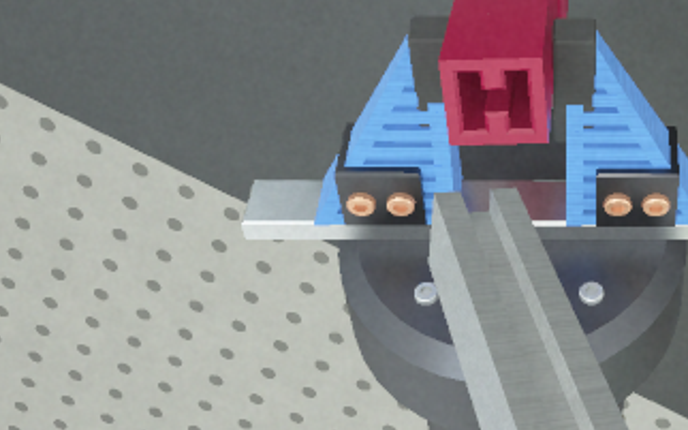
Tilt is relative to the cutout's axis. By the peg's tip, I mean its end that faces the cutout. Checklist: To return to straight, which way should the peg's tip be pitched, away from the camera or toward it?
The tip should be pitched 7° toward the camera.

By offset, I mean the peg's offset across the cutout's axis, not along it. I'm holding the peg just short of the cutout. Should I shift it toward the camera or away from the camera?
I should shift it away from the camera.

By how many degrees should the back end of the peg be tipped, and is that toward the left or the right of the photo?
17°, toward the left.

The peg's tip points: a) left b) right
a

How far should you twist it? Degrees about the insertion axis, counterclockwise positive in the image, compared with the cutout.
+10

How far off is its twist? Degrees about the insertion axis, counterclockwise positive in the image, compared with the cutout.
-10
